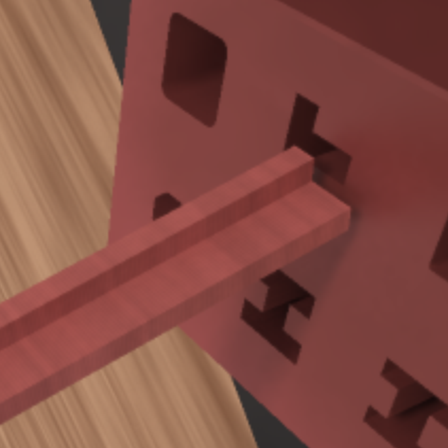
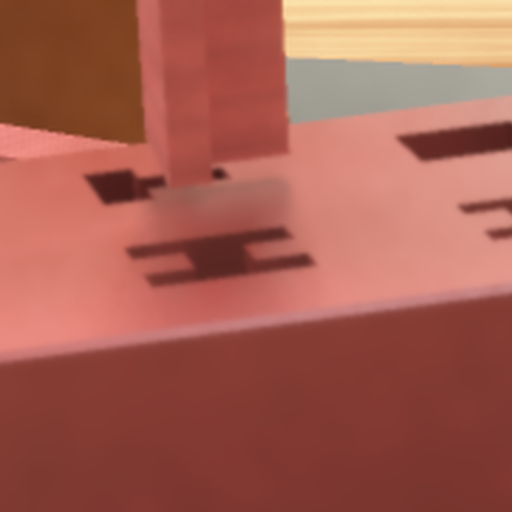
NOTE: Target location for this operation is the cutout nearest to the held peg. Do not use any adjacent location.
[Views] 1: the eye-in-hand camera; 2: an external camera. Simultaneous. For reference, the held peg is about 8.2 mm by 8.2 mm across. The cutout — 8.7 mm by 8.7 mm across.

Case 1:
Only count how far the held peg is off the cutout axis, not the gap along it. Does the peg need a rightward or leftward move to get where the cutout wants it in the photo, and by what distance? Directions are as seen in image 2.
Leftward, 4 mm

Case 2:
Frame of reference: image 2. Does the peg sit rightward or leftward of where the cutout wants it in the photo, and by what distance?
Rightward, 4 mm

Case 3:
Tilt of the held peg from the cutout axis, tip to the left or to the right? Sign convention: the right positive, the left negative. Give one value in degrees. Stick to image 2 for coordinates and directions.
-2

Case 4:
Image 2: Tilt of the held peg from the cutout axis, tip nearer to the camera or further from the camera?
further

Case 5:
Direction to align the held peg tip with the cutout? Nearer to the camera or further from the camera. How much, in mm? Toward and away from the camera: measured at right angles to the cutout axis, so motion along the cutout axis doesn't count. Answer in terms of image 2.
further, 2 mm

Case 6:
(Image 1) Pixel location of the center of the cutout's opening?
(316, 151)

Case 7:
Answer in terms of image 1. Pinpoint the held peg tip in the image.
(320, 198)

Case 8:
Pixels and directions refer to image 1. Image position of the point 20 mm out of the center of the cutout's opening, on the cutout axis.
(152, 208)

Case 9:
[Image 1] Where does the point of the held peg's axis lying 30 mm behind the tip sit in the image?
(64, 339)

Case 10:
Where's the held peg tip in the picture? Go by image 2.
(221, 154)

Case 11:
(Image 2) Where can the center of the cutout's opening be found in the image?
(160, 181)

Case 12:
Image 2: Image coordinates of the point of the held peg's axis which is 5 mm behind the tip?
(217, 80)

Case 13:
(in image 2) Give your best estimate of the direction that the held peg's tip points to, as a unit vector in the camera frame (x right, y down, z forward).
[0.06, 0.85, 0.52]

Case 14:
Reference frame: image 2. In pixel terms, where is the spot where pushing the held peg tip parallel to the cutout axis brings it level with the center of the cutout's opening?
(223, 184)

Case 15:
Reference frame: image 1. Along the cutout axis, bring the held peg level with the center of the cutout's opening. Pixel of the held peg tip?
(335, 193)

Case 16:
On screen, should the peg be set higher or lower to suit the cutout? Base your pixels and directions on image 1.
higher

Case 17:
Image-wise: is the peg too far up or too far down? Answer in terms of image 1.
Too far down
